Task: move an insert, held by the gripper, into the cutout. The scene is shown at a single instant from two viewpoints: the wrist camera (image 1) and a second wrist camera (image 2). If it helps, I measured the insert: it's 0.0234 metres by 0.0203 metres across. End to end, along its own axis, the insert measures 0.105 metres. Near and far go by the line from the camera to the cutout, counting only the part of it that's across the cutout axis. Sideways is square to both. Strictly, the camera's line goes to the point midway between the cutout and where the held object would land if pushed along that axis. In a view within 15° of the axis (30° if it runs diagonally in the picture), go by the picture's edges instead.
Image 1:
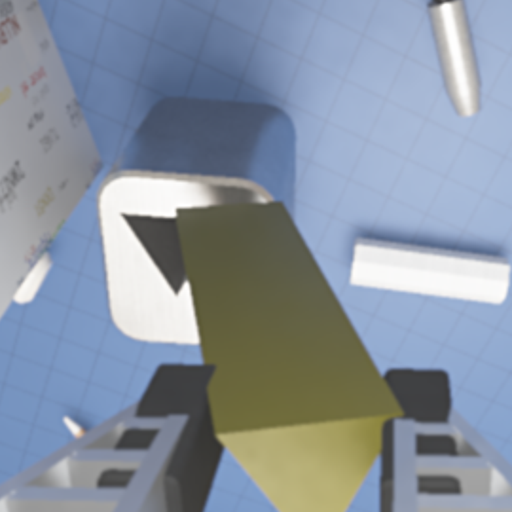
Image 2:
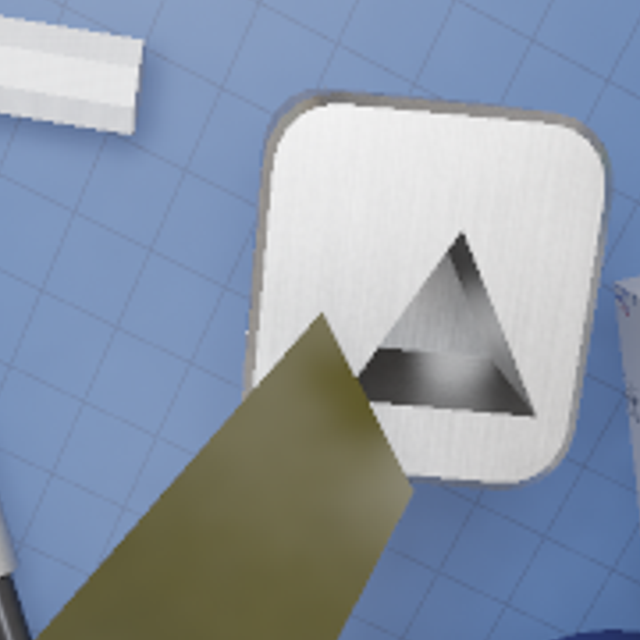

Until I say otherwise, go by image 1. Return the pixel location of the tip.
(231, 234)
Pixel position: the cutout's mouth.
(173, 244)
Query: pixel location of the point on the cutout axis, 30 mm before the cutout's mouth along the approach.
(147, 304)
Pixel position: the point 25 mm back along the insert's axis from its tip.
(243, 270)
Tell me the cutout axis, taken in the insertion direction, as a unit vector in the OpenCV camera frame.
[-0.01, -0.58, 0.81]
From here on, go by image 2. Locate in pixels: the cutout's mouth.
(446, 350)
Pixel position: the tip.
(318, 426)
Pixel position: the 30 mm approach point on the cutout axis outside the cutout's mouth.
(473, 391)
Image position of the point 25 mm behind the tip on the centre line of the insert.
(268, 496)
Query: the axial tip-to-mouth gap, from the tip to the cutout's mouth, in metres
0.011
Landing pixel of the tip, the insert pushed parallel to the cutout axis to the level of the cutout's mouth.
(316, 410)
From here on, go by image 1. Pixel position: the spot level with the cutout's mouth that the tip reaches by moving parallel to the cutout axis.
(237, 214)
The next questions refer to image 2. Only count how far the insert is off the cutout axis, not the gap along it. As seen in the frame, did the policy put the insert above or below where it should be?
Below
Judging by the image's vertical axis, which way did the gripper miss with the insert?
Down
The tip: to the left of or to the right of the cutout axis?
Left
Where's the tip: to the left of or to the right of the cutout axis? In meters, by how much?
0.016 m left
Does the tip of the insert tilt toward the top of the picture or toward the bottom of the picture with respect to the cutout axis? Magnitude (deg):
7 degrees up
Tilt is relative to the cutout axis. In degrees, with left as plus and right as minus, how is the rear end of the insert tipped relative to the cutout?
+14°
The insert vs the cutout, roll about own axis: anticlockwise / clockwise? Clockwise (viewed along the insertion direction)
Anticlockwise
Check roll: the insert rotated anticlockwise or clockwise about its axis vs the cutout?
Anticlockwise
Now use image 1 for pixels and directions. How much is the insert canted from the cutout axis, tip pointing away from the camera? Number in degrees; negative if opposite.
12
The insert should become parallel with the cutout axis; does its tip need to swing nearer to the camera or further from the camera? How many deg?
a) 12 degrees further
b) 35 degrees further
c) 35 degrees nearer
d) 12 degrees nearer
d
